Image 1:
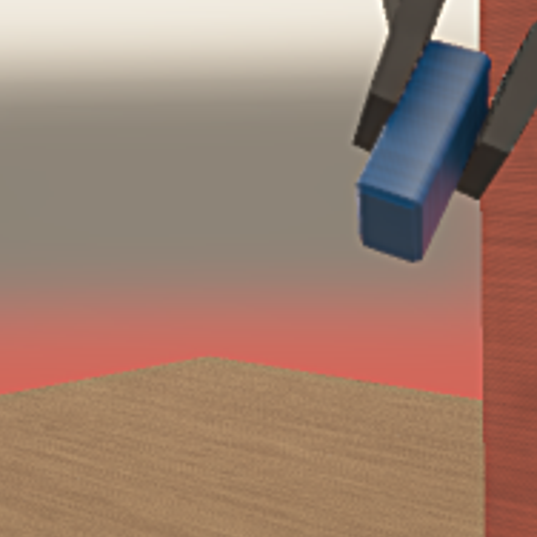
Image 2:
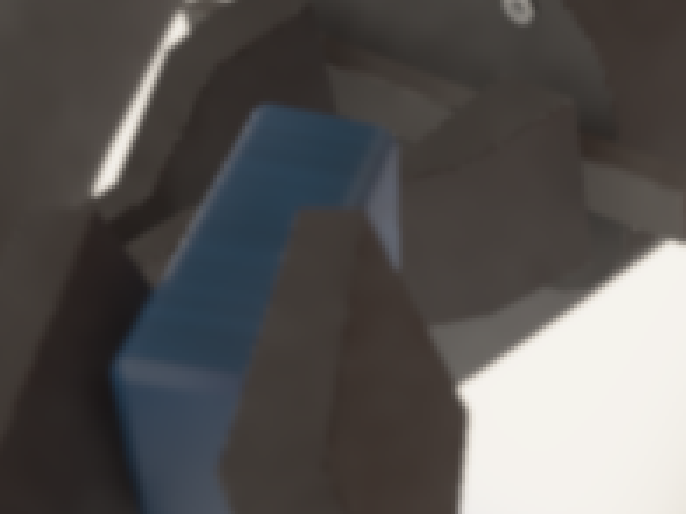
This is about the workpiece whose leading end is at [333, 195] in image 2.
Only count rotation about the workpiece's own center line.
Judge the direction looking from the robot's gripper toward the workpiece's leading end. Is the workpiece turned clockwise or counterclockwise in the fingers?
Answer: clockwise
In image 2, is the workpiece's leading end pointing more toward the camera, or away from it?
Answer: away
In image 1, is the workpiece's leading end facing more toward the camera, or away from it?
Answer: toward
